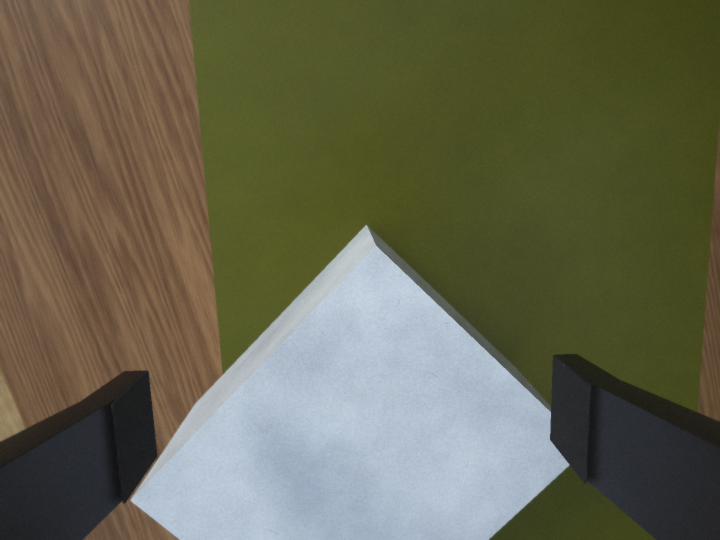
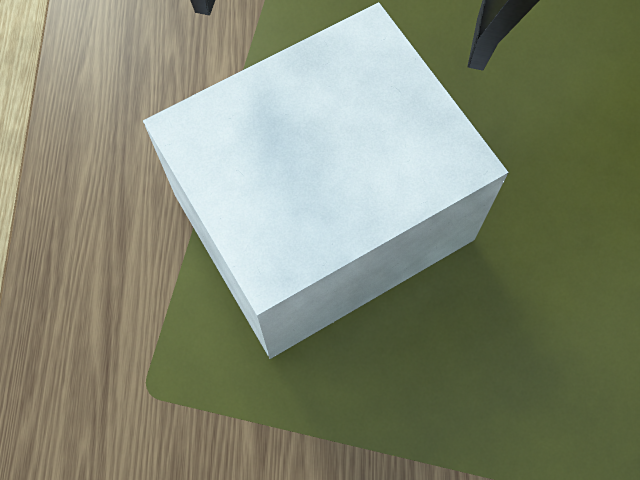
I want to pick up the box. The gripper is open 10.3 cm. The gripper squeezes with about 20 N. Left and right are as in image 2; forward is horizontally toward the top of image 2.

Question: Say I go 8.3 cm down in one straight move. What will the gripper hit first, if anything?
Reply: The box
